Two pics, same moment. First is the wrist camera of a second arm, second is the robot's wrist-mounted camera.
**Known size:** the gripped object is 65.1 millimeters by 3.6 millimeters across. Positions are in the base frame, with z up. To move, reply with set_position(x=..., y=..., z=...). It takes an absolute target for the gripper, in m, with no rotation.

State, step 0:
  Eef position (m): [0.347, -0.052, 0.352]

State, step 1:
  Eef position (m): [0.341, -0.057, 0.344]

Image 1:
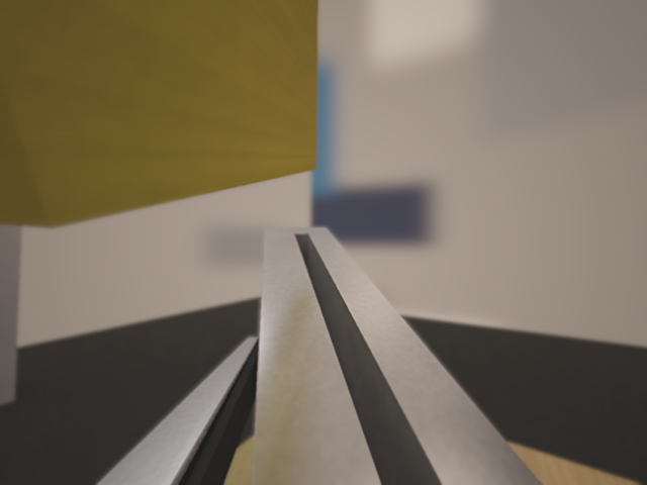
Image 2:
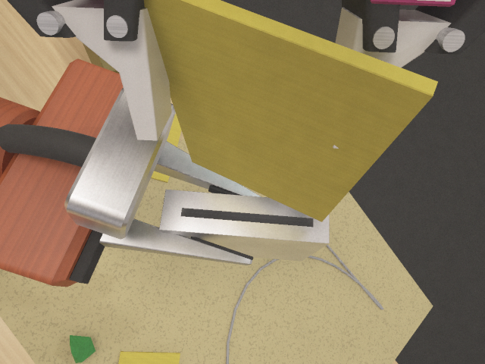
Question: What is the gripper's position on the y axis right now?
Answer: -0.057

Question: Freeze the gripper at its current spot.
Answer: set_position(x=0.341, y=-0.057, z=0.344)

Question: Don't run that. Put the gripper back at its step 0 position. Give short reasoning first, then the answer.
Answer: Now at [0.341, -0.057, 0.344]
Move by [0.006, 0.005, 0.008]
x: 0.341 + 0.006 = 0.347
y: -0.057 + 0.005 = -0.052
z: 0.344 + 0.008 = 0.352
=> set_position(x=0.347, y=-0.052, z=0.352)
